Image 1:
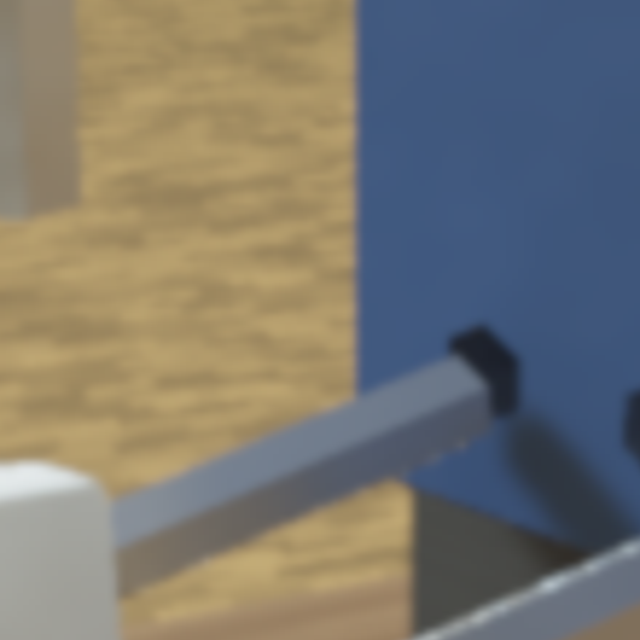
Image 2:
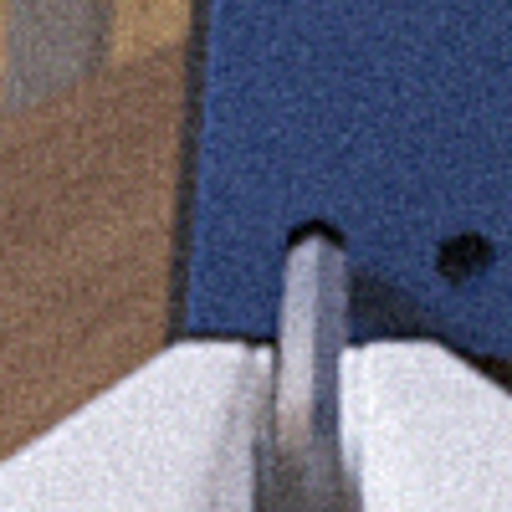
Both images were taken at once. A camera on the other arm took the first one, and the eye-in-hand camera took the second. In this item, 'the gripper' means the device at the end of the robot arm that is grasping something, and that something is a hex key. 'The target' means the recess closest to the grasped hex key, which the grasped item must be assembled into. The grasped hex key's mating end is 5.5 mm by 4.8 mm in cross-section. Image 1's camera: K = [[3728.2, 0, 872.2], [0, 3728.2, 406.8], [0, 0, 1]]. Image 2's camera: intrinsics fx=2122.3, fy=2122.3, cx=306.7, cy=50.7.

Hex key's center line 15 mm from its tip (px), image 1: (268, 485)
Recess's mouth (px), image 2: (316, 248)
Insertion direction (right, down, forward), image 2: [0.00, -0.25, 0.97]
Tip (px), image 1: (463, 399)
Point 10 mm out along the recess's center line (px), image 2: (316, 289)
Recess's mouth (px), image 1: (484, 374)

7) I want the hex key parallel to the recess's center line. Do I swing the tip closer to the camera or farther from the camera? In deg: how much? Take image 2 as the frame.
3 degrees farther

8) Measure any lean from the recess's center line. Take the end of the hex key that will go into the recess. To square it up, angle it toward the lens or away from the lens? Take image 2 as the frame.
Away from the lens
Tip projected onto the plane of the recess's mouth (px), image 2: (317, 258)
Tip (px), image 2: (317, 266)

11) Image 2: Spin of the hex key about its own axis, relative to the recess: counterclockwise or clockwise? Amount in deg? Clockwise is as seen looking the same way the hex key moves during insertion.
5 degrees counterclockwise

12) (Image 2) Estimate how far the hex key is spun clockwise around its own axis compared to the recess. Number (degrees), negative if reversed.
-5
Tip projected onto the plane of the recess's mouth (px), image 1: (485, 391)

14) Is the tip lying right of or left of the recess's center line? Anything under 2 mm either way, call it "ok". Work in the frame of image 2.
ok
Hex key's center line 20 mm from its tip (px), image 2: (312, 369)
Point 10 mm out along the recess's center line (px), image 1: (360, 421)

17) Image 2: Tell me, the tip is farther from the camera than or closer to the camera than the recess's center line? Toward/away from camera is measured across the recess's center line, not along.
Farther

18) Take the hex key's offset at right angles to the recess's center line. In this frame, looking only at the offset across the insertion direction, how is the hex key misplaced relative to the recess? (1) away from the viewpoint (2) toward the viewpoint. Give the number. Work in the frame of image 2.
1

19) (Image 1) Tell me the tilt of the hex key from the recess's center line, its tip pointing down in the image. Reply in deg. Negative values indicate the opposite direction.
-2

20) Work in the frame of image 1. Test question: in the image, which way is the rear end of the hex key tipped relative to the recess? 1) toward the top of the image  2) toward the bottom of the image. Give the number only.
2
